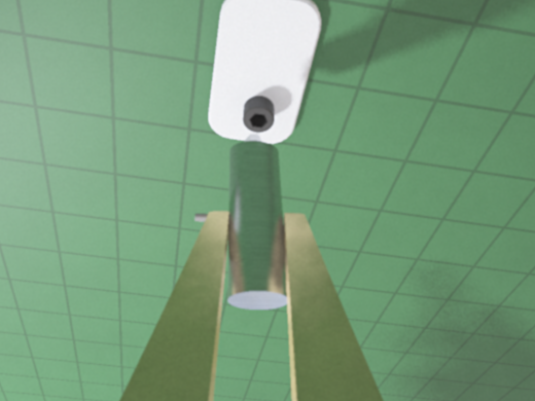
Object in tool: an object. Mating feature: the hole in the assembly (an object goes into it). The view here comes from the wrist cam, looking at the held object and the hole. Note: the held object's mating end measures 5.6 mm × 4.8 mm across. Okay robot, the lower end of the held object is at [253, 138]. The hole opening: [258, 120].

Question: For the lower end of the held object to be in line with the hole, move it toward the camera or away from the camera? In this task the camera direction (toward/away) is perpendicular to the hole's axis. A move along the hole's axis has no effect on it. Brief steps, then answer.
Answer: Tip at [253, 138], hole at [258, 120]
Gap along the axis ≈ 10.5 mm
Pushed straight in, it lands at [254, 117]
Its miss has a component of 3.2 px toward the camera
Scale that way ≈ 2.69 px/mm
Offset = 3.2 / 2.69 = 1.2 mm
Answer: away

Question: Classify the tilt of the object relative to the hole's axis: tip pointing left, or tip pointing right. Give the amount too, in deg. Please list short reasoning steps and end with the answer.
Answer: Tip at [253, 138]
50 mm back along its center line: [258, 300]
If it were straight, that would be at [248, 279]
The difference has a component of 10.1 px right
At about 4.51 px/mm, that's 10.1 / 4.51 = 2.2 mm
Its tail end leans asin(2.2 / 50) = 3° that way, so its tip points left
Answer: left, 3°

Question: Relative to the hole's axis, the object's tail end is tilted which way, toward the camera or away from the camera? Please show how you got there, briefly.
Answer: Tip at [253, 138]
50 mm back along its center line: [258, 300]
If it were straight, that would be at [248, 279]
The difference has a component of 23.4 px away from the camera
At about 2.64 px/mm, that's 23.4 / 2.64 = 8.9 mm
Its tail end leans asin(8.9 / 50) = 10° that way, so its tip points toward the camera
Answer: away
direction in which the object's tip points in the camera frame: [-0.01, -0.80, 0.60]
